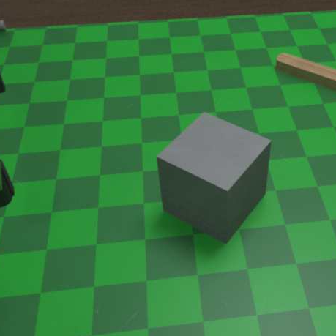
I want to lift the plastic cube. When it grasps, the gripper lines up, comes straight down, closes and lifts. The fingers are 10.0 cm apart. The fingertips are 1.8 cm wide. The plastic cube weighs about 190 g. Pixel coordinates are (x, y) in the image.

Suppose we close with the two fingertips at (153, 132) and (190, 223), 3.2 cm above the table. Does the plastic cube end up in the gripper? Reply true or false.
false
